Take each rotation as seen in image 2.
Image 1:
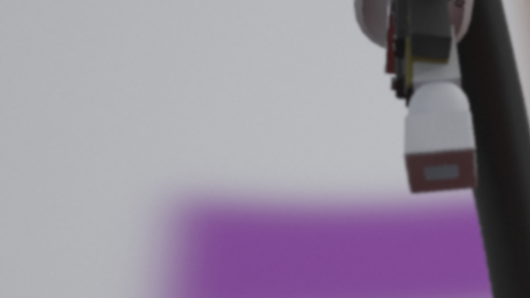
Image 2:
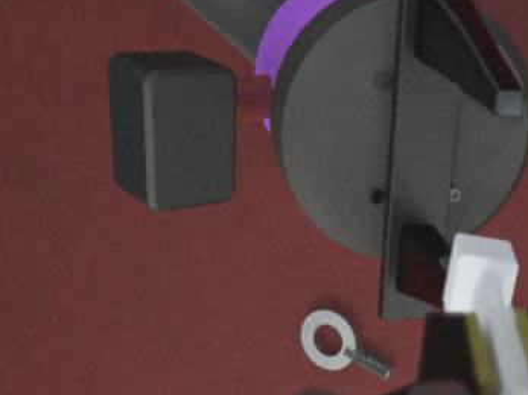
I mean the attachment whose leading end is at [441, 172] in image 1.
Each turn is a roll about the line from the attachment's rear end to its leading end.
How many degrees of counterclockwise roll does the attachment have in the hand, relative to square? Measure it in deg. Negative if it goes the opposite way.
-12
